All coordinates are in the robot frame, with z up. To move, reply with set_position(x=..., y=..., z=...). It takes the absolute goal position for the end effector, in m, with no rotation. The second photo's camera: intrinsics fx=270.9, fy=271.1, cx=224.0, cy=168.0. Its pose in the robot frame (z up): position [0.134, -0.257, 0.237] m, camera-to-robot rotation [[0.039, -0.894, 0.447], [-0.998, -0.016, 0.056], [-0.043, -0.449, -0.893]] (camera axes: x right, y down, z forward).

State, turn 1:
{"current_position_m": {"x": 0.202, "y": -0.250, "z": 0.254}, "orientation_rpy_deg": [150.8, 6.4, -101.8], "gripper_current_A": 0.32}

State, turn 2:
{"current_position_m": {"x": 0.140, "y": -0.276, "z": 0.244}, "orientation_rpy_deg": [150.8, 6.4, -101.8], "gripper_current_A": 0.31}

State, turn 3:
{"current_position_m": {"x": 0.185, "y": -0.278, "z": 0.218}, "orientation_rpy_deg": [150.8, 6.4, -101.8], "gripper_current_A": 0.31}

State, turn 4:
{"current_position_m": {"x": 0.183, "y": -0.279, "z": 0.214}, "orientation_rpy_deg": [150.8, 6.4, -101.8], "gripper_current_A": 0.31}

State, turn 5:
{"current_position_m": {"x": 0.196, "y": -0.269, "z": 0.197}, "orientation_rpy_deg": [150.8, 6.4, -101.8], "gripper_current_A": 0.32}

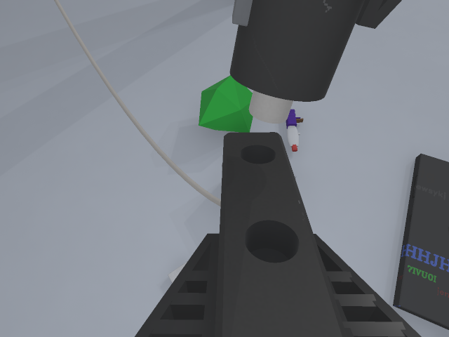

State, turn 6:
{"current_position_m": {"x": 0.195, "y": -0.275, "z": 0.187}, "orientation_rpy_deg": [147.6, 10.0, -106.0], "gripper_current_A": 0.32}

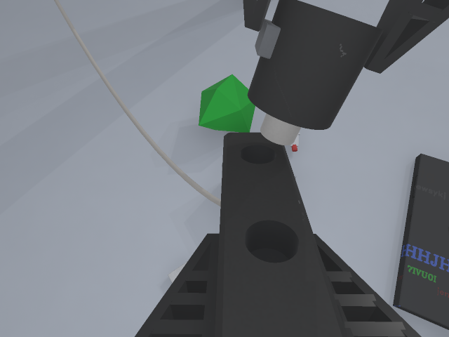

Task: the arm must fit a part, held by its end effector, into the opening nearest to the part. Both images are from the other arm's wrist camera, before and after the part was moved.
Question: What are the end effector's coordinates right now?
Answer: {"x": 0.195, "y": -0.275, "z": 0.187}
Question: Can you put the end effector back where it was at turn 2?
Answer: set_position(x=0.140, y=-0.276, z=0.244)
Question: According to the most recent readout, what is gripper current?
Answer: 0.32 A
